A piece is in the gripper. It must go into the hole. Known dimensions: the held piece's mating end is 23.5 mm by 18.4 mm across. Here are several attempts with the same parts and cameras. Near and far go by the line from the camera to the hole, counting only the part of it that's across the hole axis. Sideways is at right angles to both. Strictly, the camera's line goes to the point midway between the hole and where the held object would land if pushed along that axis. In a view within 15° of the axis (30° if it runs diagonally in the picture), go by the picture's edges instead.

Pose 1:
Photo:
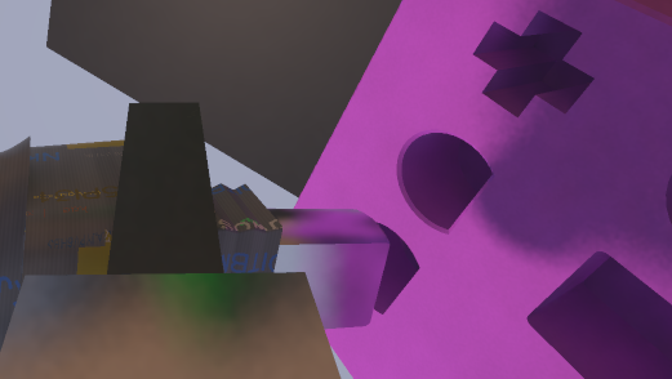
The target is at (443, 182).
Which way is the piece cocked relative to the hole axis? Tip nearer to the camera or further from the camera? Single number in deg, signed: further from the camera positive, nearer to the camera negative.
-6

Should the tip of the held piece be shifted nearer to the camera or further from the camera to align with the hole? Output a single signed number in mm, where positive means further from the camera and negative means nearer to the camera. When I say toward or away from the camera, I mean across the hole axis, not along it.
-6.3

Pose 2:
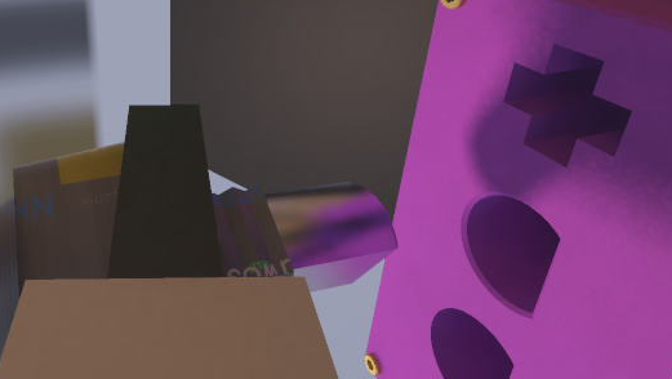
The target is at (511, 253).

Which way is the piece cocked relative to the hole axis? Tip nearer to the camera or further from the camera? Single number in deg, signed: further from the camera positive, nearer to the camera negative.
3

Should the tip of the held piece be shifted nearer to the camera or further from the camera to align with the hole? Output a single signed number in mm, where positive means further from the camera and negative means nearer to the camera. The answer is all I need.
-7.6

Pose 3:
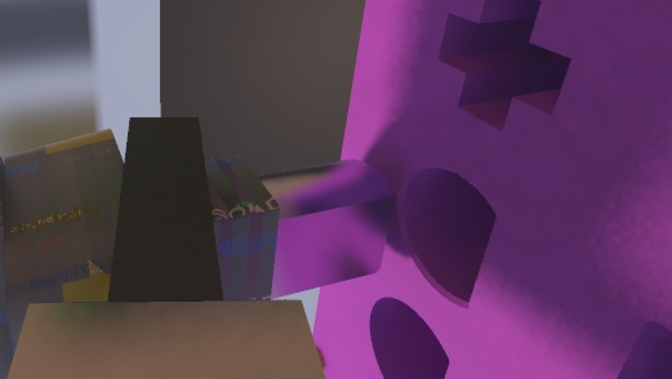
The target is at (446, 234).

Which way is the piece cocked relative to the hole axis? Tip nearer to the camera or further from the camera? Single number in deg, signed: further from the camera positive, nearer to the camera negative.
0

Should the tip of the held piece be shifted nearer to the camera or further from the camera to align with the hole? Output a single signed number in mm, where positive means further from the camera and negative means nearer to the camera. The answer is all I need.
-14.6

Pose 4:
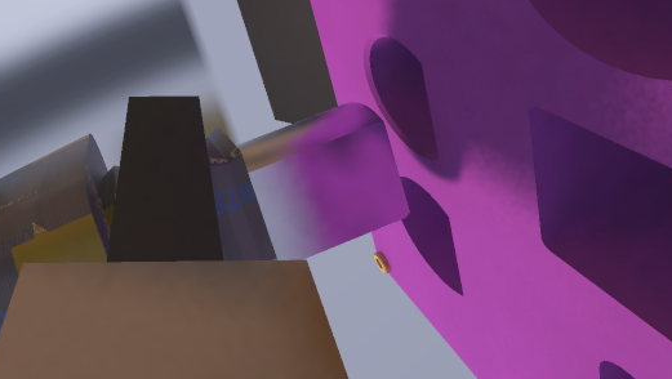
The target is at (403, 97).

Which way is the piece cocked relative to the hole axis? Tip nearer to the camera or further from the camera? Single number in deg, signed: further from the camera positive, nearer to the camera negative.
2

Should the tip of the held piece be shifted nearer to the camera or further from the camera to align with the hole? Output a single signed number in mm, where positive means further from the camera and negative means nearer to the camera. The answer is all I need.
-5.0

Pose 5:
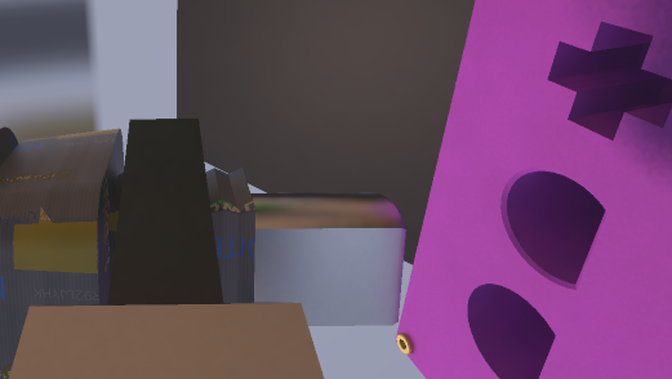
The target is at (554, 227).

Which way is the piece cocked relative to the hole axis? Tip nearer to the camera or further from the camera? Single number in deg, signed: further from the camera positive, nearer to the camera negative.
-12

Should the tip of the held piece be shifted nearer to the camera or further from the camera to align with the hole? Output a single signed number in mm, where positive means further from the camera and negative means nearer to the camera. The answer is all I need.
4.3
